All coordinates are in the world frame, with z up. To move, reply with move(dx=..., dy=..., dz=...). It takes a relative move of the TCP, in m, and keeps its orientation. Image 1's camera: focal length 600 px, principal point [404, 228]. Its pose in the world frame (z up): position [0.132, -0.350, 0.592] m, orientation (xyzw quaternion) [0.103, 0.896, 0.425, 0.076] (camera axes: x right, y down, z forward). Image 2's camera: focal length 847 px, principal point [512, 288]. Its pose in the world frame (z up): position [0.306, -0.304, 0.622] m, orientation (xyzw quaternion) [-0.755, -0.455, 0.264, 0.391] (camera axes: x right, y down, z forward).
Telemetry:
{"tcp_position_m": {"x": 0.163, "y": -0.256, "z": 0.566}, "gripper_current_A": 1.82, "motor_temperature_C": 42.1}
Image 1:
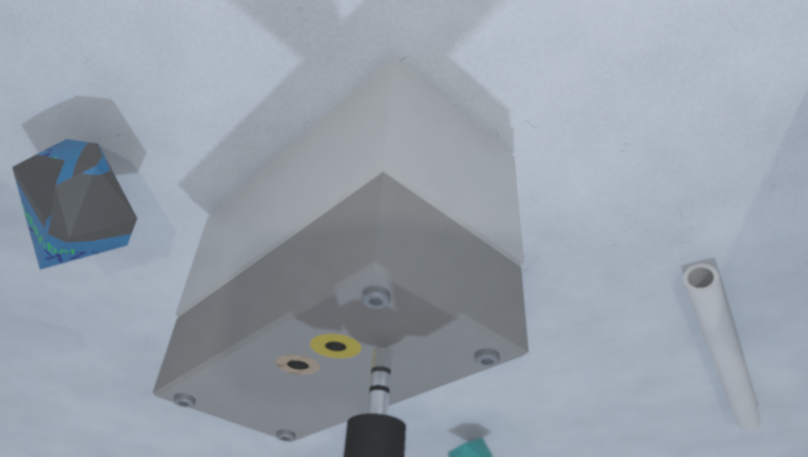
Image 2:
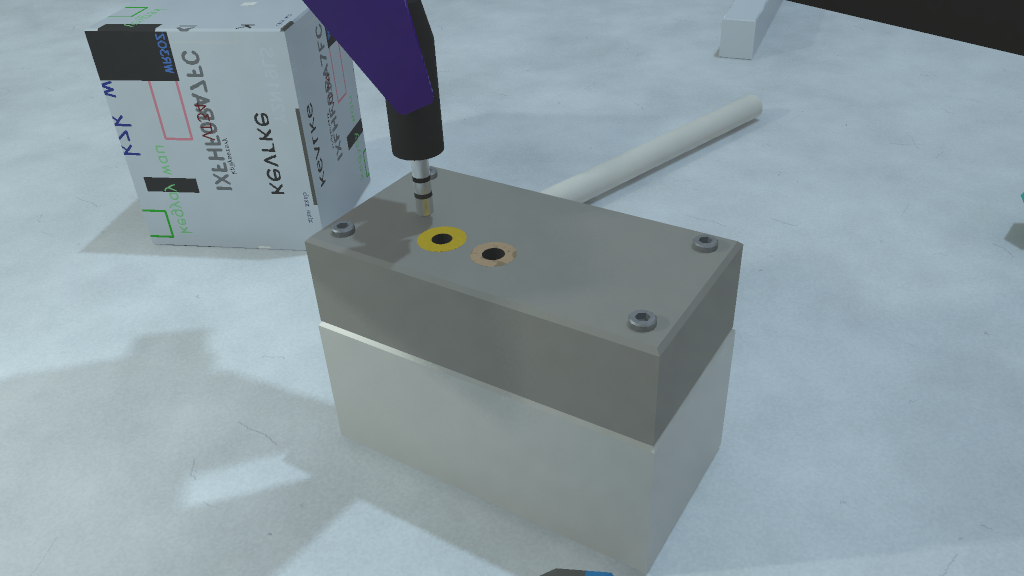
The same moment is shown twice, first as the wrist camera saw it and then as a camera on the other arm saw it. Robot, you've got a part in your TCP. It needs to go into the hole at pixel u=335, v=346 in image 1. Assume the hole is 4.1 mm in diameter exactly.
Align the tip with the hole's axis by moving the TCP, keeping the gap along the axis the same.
move(dx=0.009, dy=0.000, dz=0.000)
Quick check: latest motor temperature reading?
42.1 C
